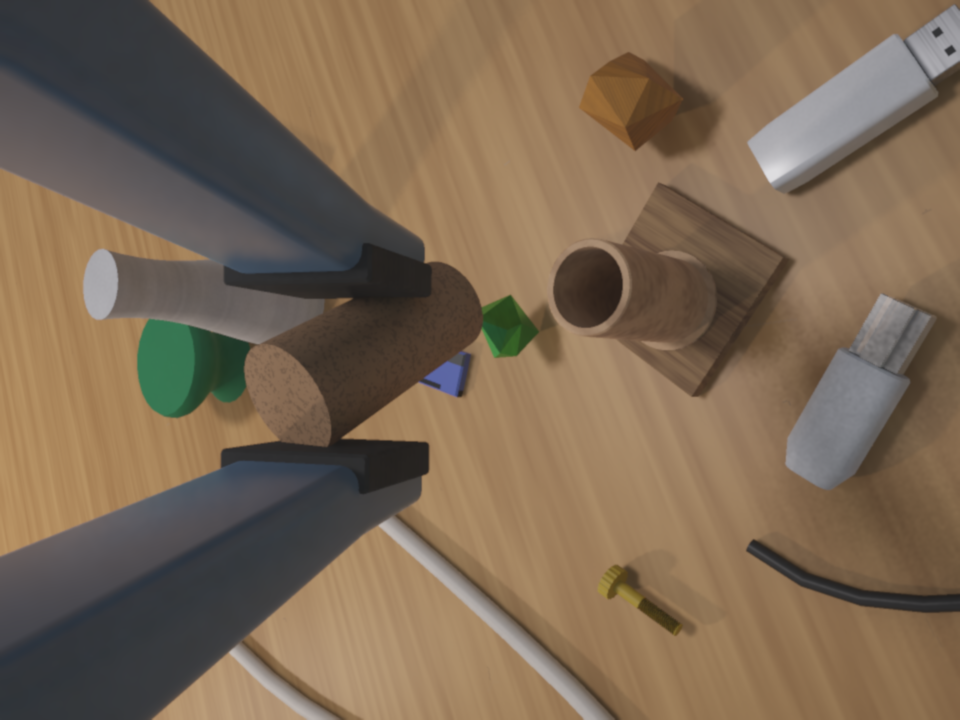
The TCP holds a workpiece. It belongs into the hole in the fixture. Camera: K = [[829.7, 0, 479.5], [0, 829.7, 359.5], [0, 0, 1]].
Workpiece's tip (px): [445, 305]
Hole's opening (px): [587, 287]
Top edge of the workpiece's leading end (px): [438, 261]
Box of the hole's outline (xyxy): [553, 246, 623, 328]
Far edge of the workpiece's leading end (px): [412, 300]
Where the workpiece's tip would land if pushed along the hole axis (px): [575, 318]

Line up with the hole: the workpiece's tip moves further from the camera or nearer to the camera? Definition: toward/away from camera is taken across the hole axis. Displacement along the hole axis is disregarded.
Nearer

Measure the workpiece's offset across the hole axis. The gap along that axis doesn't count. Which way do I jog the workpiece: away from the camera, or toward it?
toward

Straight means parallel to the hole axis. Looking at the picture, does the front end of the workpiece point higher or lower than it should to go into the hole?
higher

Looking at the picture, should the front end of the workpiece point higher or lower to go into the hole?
lower
